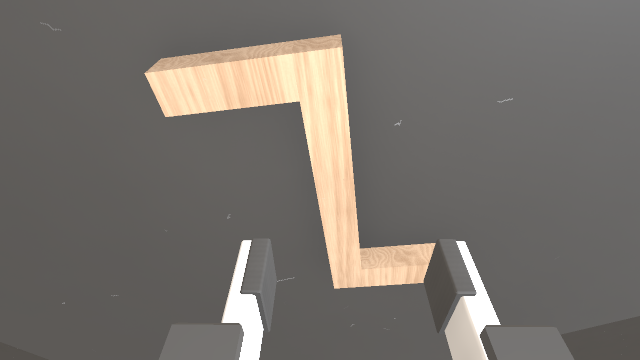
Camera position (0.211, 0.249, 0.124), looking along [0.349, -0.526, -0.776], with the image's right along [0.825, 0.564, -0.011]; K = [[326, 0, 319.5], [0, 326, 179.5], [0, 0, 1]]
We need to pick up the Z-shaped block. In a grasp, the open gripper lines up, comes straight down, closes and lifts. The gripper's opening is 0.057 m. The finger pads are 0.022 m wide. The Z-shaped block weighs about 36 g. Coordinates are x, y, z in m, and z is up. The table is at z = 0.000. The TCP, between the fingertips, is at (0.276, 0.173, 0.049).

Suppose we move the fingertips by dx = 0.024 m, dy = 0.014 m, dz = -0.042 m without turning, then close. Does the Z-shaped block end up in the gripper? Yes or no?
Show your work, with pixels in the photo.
Open fingertips: (343, 191) and (464, 191)
Their height above the table: 0.008 m
Way in: a finger hits the Z-shaped block at (331, 219).
Answer: No

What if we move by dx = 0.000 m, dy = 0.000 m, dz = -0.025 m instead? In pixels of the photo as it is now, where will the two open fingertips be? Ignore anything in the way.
(281, 212) and (414, 212)

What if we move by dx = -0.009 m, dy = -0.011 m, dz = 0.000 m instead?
(238, 265) and (390, 266)
